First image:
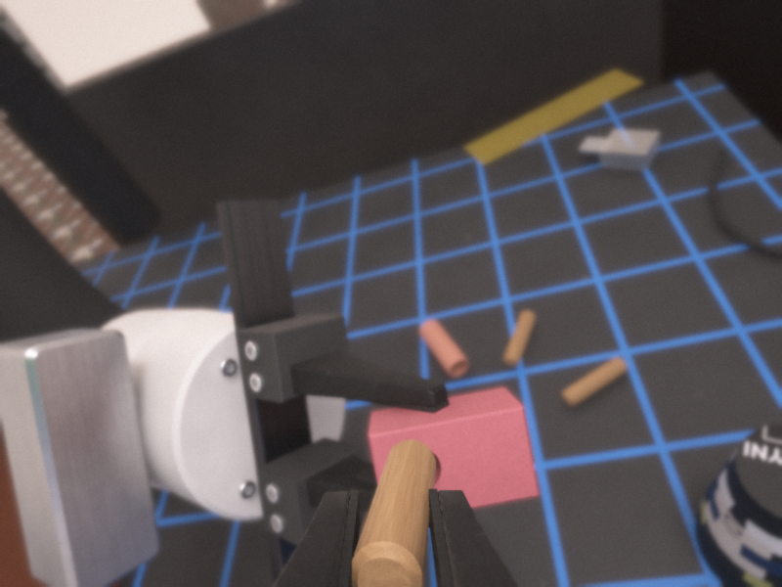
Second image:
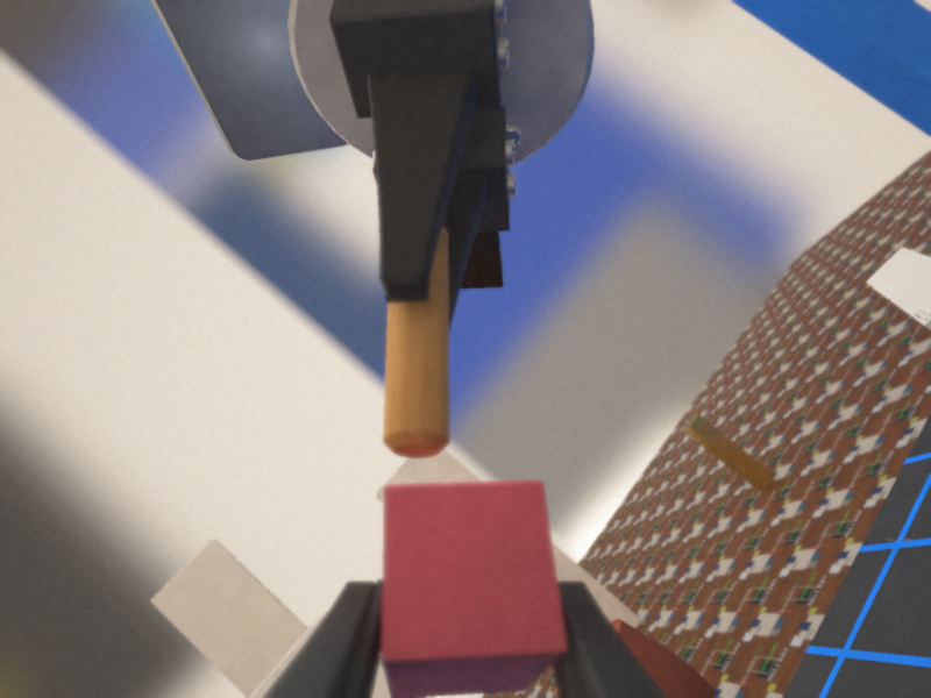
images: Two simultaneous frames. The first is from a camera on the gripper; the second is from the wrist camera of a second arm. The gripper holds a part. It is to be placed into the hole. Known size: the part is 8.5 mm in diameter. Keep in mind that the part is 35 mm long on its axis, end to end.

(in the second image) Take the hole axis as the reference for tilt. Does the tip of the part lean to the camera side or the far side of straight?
It leans to the far side, by 7.9°.
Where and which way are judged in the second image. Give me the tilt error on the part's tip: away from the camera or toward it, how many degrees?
Away from the camera, 7.9°
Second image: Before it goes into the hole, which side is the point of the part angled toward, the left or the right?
It's angled toward the left.
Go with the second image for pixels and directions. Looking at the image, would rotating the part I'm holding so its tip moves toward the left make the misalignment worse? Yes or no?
Yes
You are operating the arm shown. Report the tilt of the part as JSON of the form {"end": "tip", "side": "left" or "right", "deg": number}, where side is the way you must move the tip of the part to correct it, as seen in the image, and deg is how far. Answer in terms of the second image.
{"end": "tip", "side": "right", "deg": 2.0}
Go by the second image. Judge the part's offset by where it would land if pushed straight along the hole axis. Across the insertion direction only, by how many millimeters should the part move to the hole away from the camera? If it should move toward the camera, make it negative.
+1 mm
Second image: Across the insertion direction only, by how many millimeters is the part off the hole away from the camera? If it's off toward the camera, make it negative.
-1 mm
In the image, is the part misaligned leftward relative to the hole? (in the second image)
Yes
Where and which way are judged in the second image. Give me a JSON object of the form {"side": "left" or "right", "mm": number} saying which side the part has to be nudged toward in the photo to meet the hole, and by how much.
{"side": "right", "mm": 4}
